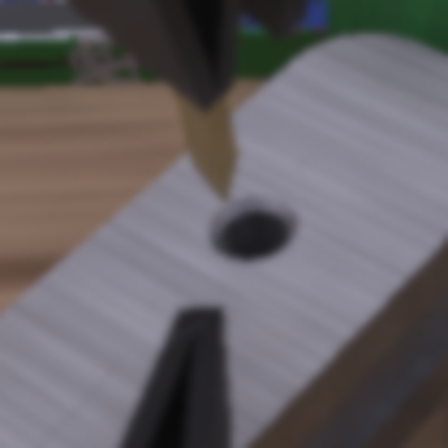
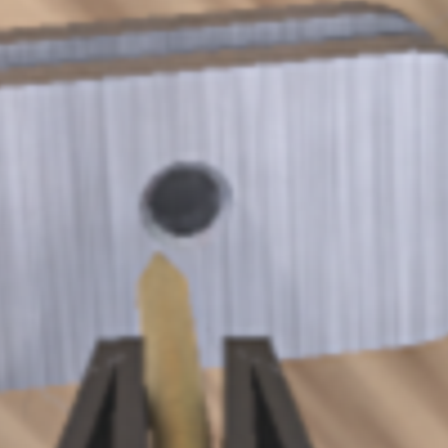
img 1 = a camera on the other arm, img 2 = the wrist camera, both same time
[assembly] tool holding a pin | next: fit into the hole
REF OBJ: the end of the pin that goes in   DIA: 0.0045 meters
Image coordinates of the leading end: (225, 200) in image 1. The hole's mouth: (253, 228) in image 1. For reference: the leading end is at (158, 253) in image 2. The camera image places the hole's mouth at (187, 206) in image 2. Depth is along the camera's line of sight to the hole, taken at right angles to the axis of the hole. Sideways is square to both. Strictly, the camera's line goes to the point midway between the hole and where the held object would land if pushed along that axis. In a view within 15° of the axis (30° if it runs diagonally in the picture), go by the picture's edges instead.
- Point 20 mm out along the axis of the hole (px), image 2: (224, 284)
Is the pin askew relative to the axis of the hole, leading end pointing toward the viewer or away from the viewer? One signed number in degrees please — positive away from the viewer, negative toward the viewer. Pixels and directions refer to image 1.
7
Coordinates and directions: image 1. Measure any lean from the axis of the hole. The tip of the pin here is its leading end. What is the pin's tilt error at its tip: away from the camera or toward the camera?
The tip is off by 7° away from the camera.
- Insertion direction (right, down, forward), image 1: [0.08, 0.74, 0.67]
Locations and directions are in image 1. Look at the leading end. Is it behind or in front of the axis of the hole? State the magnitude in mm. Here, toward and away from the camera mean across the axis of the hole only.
3.6 mm in front
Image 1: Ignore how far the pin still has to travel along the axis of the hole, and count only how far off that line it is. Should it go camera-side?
No.
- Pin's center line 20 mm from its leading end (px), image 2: (171, 365)
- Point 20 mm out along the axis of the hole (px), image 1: (224, 76)
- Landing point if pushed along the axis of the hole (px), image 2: (146, 223)
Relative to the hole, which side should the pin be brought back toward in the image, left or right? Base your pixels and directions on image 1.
Right
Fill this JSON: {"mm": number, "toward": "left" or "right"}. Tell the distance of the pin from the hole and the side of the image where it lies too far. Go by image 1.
{"mm": 2.1, "toward": "left"}
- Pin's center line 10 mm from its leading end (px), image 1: (209, 132)
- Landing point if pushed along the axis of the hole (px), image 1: (237, 258)
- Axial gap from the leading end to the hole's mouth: 8.0 mm
